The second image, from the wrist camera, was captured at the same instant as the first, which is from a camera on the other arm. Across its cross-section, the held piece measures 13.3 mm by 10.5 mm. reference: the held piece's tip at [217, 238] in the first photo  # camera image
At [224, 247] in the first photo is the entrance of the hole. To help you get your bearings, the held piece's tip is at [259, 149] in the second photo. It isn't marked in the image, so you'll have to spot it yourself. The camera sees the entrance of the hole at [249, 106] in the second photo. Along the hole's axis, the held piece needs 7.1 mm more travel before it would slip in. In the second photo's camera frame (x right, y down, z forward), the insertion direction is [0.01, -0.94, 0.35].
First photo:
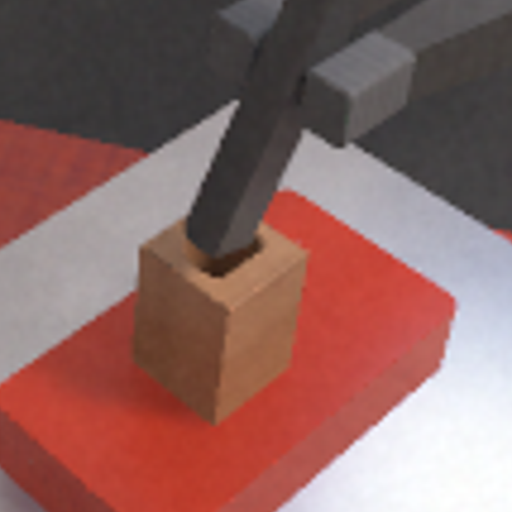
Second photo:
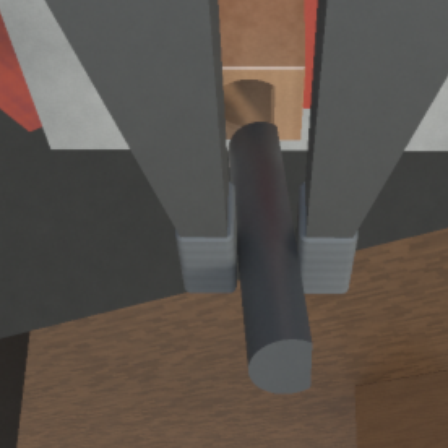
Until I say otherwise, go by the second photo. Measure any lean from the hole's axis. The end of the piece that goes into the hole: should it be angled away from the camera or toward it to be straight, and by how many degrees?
Toward the camera, 19°

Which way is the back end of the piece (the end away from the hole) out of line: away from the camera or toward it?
Toward it

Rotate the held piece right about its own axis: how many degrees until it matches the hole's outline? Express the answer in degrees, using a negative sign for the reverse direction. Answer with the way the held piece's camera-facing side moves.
0

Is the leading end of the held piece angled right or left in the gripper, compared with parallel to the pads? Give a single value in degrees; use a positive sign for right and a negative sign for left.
-5

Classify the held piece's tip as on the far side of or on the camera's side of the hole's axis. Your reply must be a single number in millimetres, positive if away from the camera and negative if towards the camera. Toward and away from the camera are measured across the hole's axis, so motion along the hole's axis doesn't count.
4.9

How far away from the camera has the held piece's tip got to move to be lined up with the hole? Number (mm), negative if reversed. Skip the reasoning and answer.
-4.9

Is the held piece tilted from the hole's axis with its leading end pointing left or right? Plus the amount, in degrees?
5° left
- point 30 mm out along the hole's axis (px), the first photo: [239, 124]
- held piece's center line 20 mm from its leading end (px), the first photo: [259, 149]
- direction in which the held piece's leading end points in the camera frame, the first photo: [-0.31, 0.85, 0.44]
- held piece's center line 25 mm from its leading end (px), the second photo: [269, 224]
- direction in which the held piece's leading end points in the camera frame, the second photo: [-0.08, -0.77, 0.63]
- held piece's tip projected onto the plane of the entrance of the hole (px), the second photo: [259, 122]
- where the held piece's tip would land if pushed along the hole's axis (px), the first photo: [214, 266]

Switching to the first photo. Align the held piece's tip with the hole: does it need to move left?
no
